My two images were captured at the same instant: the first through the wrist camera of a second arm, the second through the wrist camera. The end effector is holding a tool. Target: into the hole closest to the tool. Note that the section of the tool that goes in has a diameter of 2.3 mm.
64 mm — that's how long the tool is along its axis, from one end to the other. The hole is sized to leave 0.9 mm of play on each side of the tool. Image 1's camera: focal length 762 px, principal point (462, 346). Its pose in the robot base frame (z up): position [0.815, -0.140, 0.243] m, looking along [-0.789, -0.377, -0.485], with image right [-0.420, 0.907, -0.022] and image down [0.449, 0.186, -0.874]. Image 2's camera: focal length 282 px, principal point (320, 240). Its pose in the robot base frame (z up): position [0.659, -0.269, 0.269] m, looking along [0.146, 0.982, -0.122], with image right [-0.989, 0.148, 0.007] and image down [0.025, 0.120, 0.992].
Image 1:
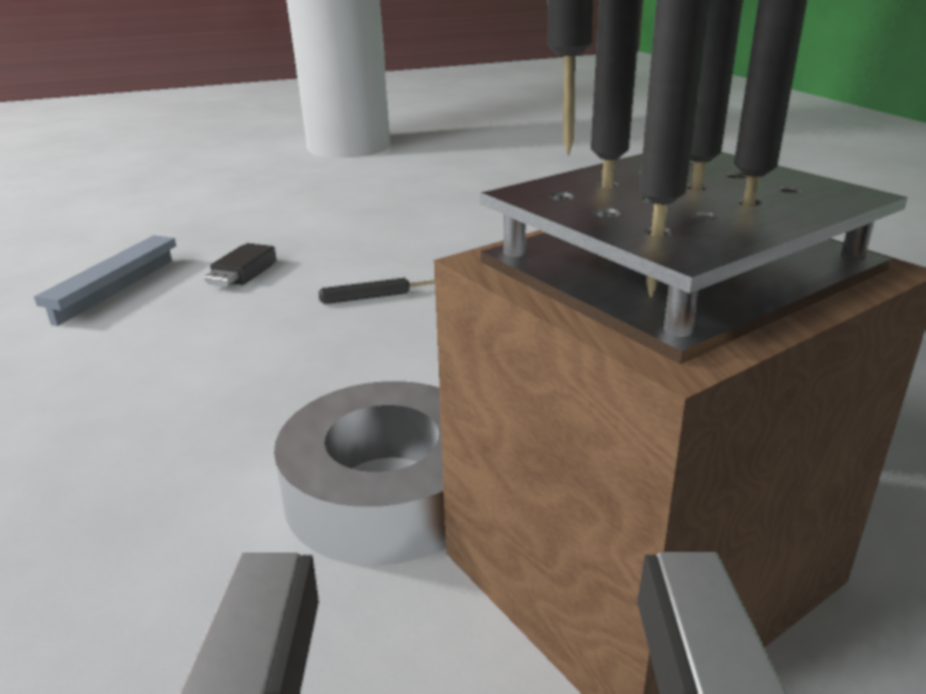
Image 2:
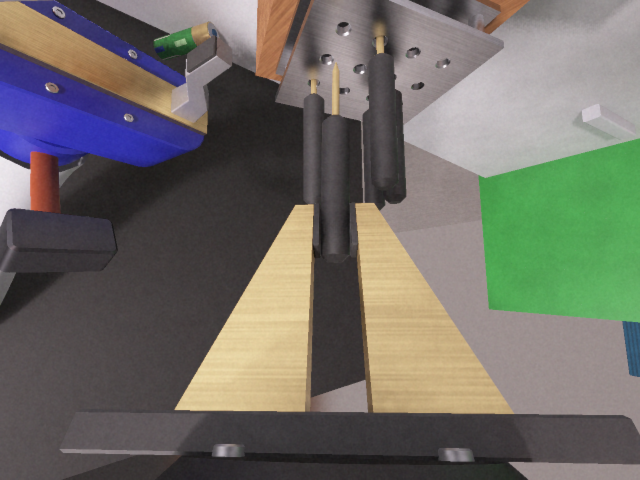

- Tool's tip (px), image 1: (568, 156)
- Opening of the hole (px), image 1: (561, 196)
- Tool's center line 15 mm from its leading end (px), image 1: (569, 79)
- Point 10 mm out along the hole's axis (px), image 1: (563, 149)
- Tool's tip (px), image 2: (336, 62)
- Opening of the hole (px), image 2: (343, 29)
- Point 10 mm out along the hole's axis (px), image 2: (343, 58)
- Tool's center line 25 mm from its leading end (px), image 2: (335, 135)
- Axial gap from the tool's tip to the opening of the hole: 9.5 mm
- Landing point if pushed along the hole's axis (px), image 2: (335, 35)
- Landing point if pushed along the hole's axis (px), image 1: (566, 201)
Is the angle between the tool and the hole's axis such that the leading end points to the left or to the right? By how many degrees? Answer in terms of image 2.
1.1 degrees right
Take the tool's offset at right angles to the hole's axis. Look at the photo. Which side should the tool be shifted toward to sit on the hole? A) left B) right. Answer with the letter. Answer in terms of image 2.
B
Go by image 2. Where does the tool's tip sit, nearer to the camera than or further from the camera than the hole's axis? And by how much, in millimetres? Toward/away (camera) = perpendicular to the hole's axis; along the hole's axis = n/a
2.2 mm further
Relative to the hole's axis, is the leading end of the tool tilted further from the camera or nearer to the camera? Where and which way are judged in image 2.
Further
